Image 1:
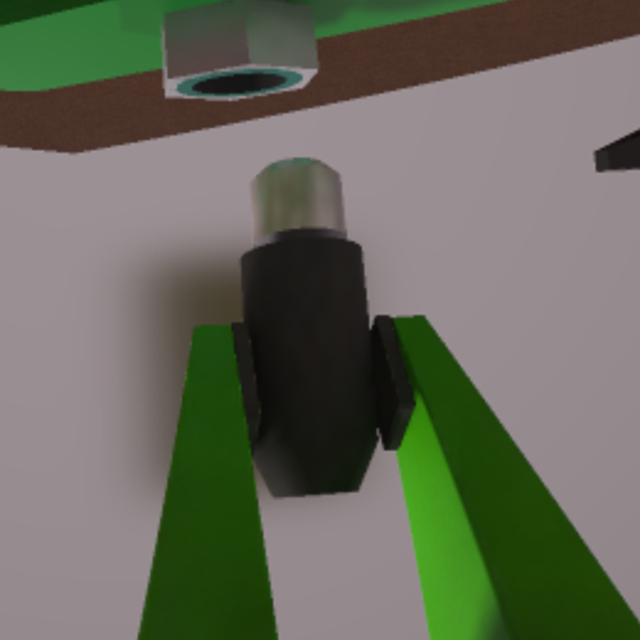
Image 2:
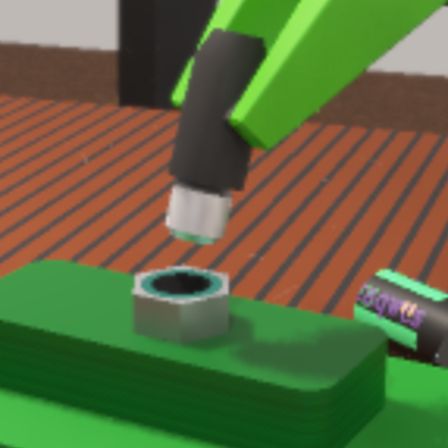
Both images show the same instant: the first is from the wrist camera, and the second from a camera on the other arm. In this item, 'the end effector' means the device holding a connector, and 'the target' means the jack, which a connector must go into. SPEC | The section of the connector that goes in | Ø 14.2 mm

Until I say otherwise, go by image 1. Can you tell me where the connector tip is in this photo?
(294, 170)
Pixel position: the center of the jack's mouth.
(239, 83)
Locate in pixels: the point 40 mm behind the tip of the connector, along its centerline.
(312, 429)
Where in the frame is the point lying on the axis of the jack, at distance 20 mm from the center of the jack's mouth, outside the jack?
(249, 212)
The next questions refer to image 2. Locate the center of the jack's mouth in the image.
(181, 283)
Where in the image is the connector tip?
(192, 239)
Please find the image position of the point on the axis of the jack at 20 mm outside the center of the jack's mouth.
(182, 205)
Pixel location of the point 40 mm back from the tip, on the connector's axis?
(230, 73)
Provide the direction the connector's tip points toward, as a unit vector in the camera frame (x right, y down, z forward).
[-0.22, 0.97, 0.05]
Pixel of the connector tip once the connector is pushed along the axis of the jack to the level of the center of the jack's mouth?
(192, 294)
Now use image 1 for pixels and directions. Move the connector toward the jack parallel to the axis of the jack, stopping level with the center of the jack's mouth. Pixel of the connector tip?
(286, 82)
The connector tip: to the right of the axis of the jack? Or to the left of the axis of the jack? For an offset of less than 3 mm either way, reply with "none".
Right
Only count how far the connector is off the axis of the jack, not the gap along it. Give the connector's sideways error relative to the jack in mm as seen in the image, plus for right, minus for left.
+7.4 mm
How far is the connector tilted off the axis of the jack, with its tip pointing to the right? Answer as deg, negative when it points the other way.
0
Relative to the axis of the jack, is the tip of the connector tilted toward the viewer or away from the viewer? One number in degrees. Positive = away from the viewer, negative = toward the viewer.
16
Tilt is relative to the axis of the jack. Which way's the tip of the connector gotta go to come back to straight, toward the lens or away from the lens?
Toward
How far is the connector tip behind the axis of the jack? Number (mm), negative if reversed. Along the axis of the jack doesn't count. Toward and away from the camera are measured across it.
2.6
